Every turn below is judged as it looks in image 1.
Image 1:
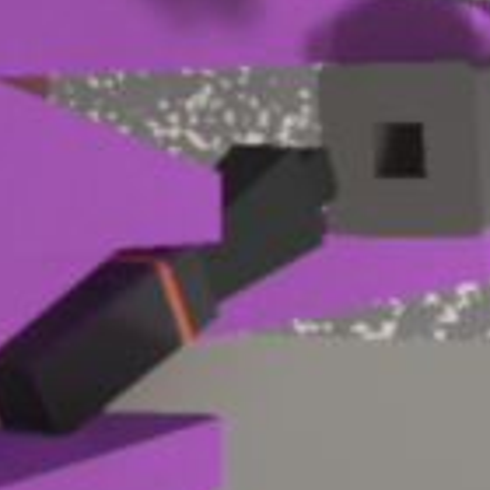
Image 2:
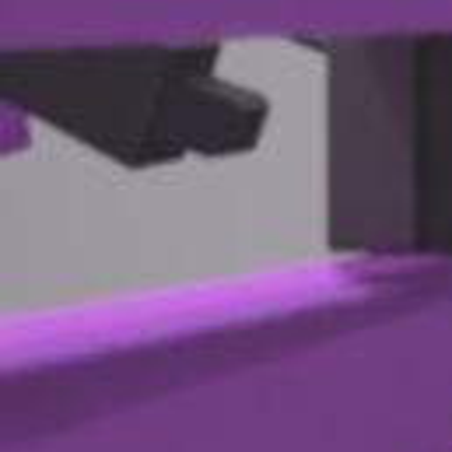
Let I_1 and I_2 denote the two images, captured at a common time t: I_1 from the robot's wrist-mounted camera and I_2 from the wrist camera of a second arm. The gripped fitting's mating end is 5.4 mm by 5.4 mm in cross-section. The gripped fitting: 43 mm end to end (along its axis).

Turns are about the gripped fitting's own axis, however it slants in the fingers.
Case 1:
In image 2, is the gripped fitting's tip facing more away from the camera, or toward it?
toward
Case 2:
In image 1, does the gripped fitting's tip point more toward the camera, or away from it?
away
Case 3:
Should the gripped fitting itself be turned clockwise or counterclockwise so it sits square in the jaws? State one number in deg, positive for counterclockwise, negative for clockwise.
2
